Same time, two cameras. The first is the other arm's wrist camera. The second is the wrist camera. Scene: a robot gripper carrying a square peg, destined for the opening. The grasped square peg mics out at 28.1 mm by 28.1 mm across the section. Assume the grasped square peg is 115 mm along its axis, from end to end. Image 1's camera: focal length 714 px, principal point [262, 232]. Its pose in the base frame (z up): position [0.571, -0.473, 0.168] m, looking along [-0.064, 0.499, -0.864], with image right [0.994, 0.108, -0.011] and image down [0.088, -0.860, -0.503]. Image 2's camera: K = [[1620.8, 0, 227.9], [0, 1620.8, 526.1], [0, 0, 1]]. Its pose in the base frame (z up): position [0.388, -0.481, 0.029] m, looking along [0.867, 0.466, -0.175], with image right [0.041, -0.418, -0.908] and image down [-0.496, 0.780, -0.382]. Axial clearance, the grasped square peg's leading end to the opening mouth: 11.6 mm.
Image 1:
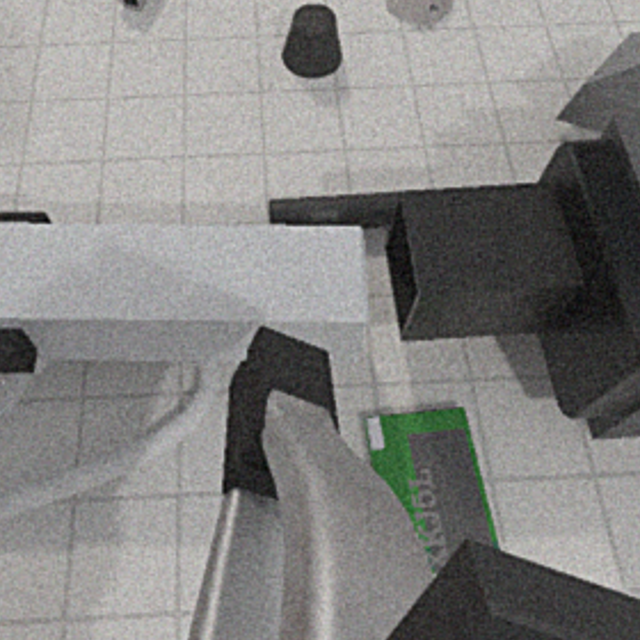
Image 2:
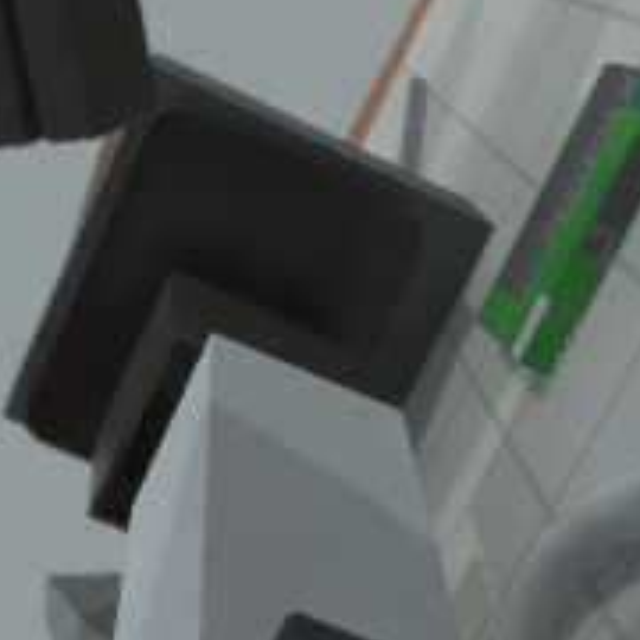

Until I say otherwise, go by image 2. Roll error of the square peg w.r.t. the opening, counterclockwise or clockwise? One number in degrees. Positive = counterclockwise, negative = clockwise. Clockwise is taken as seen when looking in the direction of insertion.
1

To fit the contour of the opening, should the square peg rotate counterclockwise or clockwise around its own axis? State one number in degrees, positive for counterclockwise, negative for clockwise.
-1

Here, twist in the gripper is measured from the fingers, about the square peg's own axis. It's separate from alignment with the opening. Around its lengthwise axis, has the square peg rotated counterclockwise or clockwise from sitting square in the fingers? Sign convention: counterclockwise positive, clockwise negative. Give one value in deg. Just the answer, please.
1

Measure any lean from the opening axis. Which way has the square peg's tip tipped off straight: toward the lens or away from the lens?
Toward the lens, by 4°.

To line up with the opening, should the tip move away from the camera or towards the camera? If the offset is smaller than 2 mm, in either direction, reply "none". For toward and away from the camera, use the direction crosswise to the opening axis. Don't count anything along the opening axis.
Away

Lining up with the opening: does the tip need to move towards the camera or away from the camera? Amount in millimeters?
Away, 4.3 mm

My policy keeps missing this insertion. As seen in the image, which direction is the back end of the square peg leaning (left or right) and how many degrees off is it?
Left, 3 degrees
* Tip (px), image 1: [360, 296]
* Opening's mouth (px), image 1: [400, 268]
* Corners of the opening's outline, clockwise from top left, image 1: [399, 197], [418, 292], [400, 336], [385, 248]
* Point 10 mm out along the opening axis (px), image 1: [364, 270]
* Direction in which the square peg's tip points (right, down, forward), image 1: [1.00, 0.01, -0.02]
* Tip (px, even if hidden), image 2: [264, 457]
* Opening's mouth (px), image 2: [226, 465]
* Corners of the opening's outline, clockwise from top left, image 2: [177, 338], [357, 418], [273, 584], [97, 511]
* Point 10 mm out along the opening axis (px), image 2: [228, 487]
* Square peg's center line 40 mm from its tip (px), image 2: [270, 589]
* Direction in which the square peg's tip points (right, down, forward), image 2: [0.00, -0.42, 0.91]
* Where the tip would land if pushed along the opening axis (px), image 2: [260, 432]
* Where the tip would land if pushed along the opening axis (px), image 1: [402, 293]

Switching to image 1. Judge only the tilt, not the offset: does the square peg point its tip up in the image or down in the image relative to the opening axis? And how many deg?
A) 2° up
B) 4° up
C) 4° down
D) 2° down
C

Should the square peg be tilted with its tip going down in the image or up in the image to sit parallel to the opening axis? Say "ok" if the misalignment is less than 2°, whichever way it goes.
Up
